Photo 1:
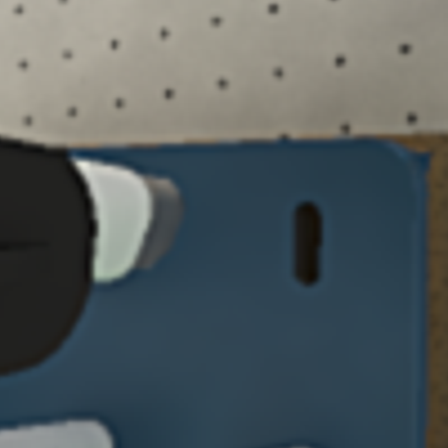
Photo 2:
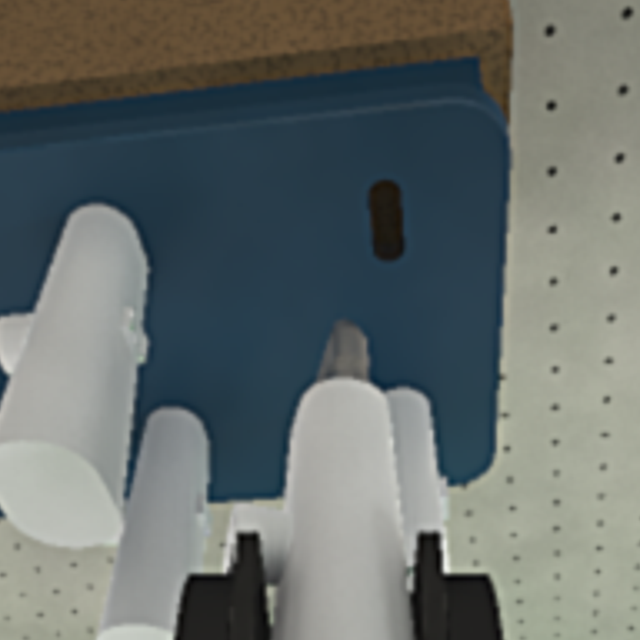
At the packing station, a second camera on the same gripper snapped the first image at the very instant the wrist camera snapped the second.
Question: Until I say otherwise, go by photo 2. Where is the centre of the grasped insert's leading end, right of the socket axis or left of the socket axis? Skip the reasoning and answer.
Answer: Left
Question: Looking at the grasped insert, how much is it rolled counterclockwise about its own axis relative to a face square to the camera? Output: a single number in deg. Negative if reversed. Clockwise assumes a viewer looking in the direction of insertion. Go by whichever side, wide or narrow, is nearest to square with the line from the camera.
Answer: -15
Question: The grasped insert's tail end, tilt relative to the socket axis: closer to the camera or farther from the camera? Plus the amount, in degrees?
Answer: 1 degree closer
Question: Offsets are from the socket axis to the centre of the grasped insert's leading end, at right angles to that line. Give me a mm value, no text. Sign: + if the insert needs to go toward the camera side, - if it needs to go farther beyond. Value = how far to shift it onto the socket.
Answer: -2.6
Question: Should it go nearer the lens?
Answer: No
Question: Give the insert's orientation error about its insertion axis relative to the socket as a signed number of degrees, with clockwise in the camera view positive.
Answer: 22°
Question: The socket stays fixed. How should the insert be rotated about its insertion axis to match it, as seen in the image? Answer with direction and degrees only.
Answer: counterclockwise 22 degrees
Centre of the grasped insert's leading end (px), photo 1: (170, 224)
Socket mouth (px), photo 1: (307, 243)
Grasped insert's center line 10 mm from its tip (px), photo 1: (128, 223)
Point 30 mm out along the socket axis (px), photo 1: (203, 249)
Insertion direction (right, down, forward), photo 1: [0.63, -0.02, 0.78]
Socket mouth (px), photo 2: (386, 222)
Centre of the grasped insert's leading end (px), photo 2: (339, 345)
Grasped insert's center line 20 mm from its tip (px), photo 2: (339, 465)
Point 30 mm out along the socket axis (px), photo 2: (391, 370)
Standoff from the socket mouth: 28.4 mm
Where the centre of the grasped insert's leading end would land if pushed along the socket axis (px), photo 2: (340, 206)
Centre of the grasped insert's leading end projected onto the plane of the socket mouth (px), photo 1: (270, 222)
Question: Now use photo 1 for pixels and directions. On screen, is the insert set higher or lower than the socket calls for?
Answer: higher
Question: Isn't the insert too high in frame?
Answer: Yes
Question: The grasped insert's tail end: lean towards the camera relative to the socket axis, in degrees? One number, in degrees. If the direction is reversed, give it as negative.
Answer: 1
